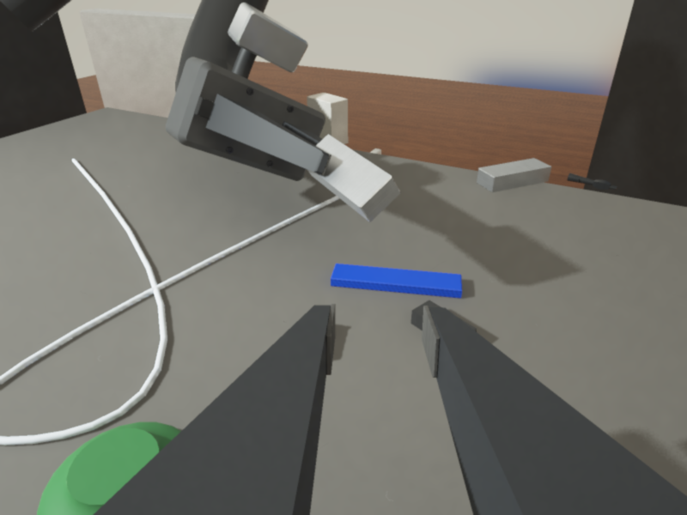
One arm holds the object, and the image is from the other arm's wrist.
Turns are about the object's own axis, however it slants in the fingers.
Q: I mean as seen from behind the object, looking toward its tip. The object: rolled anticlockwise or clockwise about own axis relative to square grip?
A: anticlockwise
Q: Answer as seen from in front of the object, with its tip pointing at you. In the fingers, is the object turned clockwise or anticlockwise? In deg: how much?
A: clockwise, 27.4°
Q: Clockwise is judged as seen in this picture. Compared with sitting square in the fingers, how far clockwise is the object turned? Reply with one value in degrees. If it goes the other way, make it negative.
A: 27.4
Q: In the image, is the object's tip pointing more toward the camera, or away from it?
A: toward
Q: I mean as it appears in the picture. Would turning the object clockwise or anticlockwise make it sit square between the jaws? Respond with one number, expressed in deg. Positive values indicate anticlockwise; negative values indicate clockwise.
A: 27.4
